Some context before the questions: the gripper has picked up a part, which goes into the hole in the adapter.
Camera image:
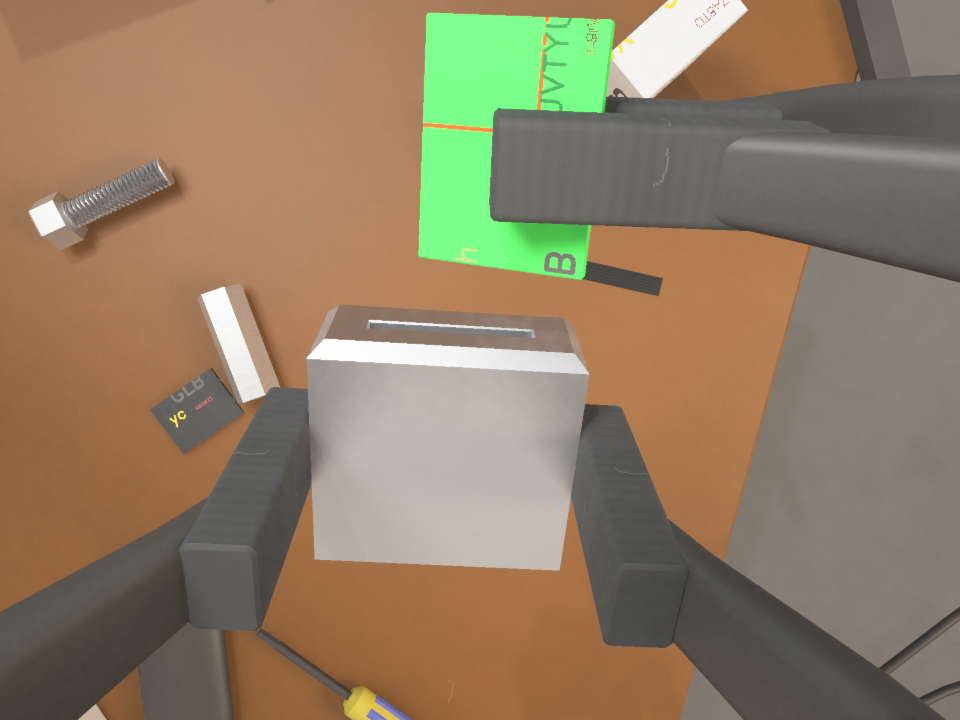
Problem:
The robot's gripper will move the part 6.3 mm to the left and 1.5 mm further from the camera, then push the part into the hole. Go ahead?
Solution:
No. Tilt the part's back end 5° nearer to the camera, pivoting on its leading end. Roll it 20° anticlockwise, as seen from its back end. Then make that move, and slide it straight in.
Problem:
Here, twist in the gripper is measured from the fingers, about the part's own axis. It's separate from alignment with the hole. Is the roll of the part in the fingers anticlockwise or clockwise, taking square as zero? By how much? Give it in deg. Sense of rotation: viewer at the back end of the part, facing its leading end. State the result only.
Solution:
Clockwise, 20°
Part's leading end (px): [499, 267]
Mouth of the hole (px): [451, 328]
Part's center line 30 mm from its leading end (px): [517, 34]
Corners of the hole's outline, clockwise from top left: [370, 320], [532, 330], [533, 337], [367, 327]
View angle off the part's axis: 77°
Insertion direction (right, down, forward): [-0.07, 0.90, 0.44]
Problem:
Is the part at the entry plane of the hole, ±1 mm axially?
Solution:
No
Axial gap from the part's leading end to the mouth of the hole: 10.7 mm
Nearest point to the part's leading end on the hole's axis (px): [455, 260]
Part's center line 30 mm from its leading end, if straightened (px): [519, 34]
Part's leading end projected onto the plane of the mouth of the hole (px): [493, 335]
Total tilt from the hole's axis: 5°
